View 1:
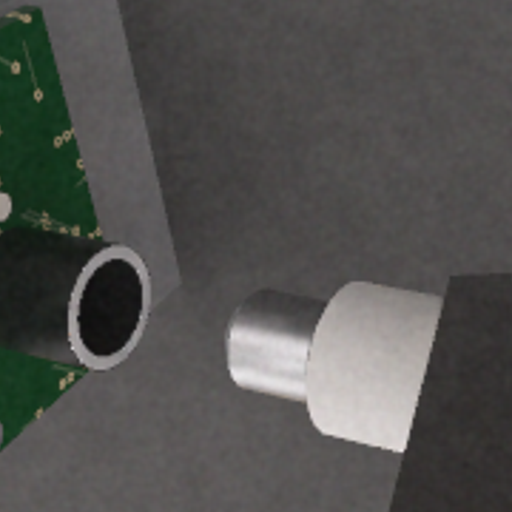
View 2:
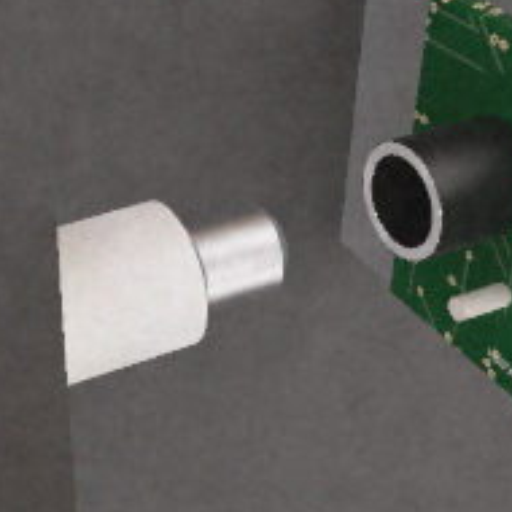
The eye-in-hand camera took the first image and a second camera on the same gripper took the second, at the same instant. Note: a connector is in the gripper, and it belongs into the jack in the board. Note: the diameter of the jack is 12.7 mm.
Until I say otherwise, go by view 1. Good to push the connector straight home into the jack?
Yes. It's lined up and straight, so slide it straight in.
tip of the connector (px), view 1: [244, 336]
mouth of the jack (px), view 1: [110, 307]
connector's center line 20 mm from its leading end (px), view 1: [392, 368]
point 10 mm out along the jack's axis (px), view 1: [176, 322]
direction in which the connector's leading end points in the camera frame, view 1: [-0.92, -0.18, 0.36]
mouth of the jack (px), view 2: [401, 201]
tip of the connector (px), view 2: [268, 242]
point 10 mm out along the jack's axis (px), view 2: [335, 221]
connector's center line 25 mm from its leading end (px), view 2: [87, 297]
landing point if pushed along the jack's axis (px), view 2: [401, 202]
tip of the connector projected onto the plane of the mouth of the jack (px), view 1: [110, 306]
